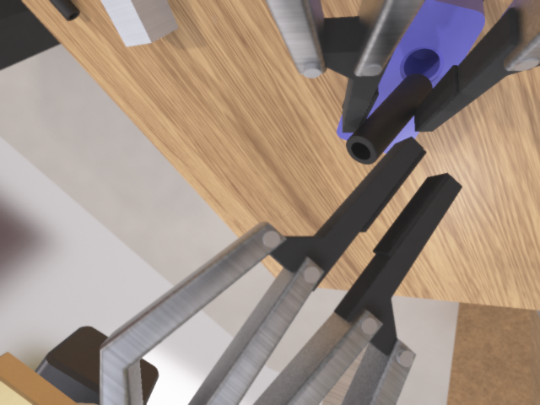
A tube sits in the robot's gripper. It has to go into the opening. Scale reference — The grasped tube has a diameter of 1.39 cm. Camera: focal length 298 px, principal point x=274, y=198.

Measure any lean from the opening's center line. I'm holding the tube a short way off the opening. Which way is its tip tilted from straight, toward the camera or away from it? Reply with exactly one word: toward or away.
toward

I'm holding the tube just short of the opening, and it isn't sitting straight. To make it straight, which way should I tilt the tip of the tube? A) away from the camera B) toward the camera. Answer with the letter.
A

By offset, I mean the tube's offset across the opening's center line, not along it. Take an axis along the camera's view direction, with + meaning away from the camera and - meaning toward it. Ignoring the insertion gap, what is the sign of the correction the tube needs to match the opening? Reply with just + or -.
-

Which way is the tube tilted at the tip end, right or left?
Right
